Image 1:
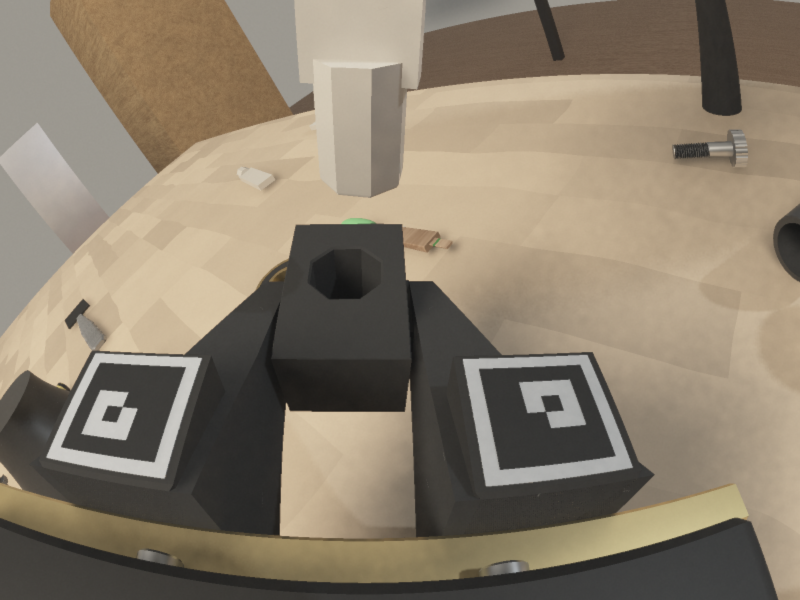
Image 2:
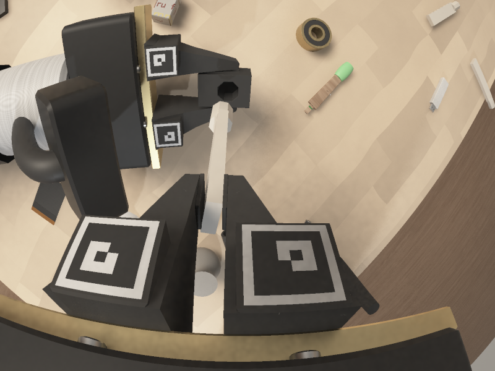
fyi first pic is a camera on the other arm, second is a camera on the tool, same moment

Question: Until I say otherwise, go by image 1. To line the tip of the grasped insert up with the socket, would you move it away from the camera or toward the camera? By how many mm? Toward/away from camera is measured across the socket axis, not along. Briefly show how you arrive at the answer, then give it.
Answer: Image 1: tip at [362, 175], socket at [345, 271]
Image 2: tip at [222, 110], socket at [228, 91]
Let g be the gap along the axis, d the offset away from image 1's camera, and s the offset to the right in image 1
s ≈ 3.0 mm
In image 1 it looks 12.7 mm out along the axis: 0.71 g + 0.71 d - 0.02 s = 12.7
In image 2 it looks -2.2 mm across the axis (right is positive): 0.99 d + 0.11 s = -2.2
Solving: g = 20.5 mm, d = -2.6 mm
=> 2.6 mm away
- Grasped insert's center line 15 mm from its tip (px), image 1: [361, 69]
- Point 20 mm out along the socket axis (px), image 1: [340, 170]
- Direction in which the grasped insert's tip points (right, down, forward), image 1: [-0.03, 0.65, 0.76]
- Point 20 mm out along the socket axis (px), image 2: [227, 104]
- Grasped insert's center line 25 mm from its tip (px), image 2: [219, 133]
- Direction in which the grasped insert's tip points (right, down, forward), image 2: [-0.02, -0.65, 0.76]
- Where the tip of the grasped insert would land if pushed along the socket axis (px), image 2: [223, 96]
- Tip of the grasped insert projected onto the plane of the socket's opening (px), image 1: [364, 281]
